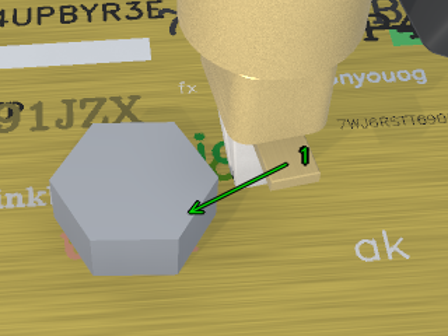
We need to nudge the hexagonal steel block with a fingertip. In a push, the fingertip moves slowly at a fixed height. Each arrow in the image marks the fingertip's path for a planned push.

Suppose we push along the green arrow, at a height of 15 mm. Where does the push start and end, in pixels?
From (286, 164) to (190, 212)

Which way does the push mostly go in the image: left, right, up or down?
left

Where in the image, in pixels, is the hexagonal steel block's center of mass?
(134, 197)

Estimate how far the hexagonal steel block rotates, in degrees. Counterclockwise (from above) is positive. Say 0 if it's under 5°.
-18
